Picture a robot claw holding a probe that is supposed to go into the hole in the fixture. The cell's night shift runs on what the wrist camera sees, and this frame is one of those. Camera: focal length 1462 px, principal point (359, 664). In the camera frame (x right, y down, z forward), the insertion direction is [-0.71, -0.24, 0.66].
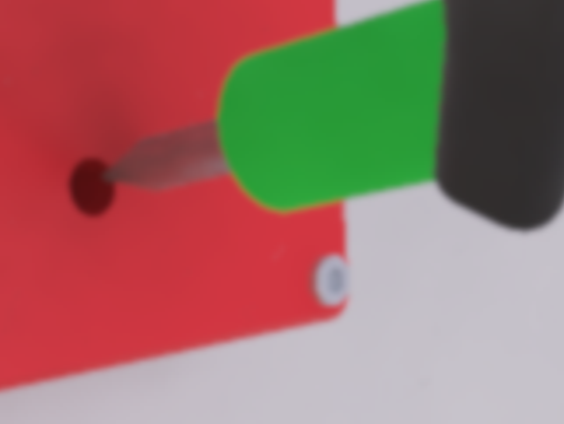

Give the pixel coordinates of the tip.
(106, 176)
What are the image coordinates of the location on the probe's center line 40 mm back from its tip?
(378, 106)
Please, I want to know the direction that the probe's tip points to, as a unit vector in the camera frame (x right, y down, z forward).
[-0.71, -0.08, 0.70]
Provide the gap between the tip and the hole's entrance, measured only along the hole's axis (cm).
0.14 cm
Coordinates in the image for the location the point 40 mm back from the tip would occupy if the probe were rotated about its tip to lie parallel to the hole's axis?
(378, 187)
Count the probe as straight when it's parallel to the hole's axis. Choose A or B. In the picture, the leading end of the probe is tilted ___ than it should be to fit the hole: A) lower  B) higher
A
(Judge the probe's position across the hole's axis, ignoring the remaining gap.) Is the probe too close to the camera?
No.
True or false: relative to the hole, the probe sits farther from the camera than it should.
True
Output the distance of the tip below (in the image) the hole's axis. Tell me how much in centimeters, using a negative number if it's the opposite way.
-0.12
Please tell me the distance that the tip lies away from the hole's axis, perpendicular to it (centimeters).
0.14 cm
